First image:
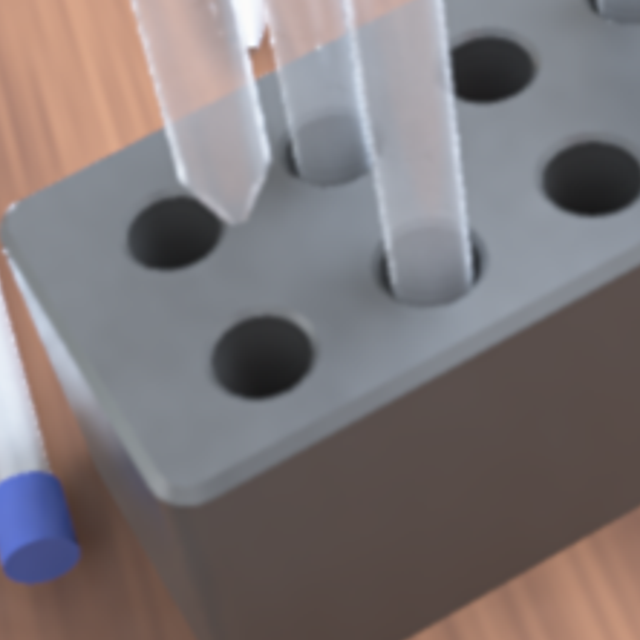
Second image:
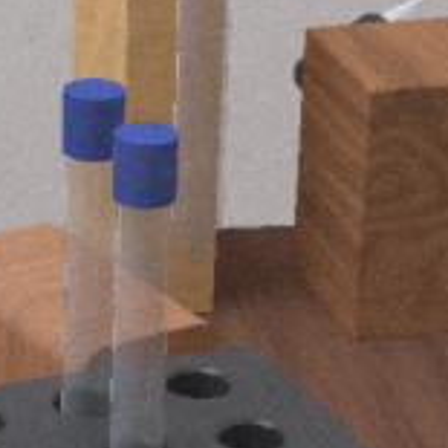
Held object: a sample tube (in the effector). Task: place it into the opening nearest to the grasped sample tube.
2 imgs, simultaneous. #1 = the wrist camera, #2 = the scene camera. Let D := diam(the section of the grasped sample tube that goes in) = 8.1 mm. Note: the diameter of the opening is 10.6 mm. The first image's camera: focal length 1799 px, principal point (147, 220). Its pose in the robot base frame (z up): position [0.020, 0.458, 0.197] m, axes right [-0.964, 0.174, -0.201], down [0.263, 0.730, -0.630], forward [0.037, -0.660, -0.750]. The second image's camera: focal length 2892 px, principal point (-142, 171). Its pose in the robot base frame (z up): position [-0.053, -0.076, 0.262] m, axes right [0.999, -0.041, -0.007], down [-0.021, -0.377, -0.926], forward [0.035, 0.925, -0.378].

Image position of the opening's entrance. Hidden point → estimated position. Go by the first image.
(260, 352)
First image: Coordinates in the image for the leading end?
(236, 215)
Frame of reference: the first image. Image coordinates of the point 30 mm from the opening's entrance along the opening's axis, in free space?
(208, 158)
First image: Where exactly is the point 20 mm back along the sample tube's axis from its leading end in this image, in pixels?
(199, 64)
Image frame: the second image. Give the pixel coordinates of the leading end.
(196, 262)
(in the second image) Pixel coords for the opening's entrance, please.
(198, 382)
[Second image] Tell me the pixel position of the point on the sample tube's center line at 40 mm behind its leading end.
(203, 29)
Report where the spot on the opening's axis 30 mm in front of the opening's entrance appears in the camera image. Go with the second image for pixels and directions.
(205, 214)
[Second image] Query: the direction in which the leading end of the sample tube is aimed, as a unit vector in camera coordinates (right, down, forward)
[0.02, 0.93, 0.38]
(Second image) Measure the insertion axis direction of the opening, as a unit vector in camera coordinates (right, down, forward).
[0.01, 0.93, 0.38]
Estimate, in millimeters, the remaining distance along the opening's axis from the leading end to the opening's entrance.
22 mm
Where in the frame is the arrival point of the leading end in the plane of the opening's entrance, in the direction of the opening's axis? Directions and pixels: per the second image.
(191, 382)
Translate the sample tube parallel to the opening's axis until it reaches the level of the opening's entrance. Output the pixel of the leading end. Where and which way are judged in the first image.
(271, 350)
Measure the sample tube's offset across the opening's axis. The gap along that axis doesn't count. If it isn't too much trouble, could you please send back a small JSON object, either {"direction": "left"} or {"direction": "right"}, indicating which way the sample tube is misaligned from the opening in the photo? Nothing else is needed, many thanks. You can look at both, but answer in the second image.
{"direction": "left"}
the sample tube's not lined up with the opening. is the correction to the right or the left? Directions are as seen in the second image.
to the right
